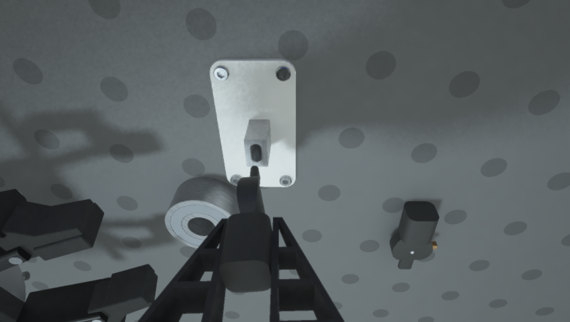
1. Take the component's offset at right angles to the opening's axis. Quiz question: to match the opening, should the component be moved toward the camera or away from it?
Toward it
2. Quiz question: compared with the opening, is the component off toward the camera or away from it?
Away from it
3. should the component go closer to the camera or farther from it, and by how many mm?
closer to the camera, 4.1 mm
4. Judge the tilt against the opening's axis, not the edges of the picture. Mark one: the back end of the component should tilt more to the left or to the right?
left
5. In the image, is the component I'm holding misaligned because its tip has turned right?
No
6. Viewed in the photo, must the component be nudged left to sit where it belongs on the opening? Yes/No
Yes
